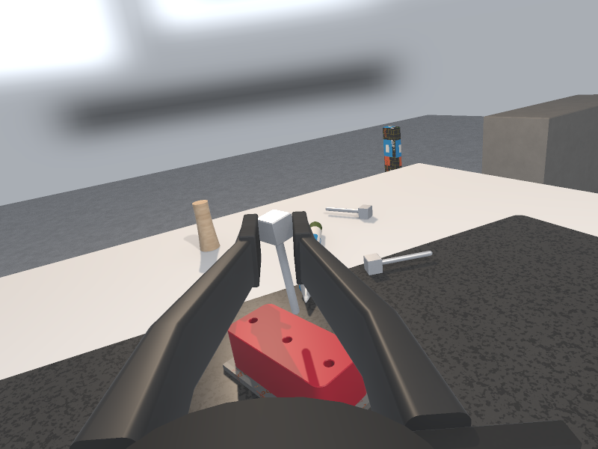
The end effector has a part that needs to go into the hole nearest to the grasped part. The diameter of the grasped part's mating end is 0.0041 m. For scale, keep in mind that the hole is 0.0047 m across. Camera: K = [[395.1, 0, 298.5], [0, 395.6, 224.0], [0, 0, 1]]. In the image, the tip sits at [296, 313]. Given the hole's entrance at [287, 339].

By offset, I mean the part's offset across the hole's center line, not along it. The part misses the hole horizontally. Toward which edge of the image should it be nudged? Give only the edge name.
left
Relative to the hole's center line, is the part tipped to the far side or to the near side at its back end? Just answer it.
Near side
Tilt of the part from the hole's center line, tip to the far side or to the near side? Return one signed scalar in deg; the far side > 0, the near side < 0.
4
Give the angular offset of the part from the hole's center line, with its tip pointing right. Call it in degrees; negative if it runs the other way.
4
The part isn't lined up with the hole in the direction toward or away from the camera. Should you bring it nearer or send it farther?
Nearer
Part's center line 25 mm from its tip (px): [286, 272]
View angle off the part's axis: 53 degrees
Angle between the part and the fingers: 87 degrees
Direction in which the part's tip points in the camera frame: [0.19, 0.89, 0.41]
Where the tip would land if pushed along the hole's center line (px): [299, 332]
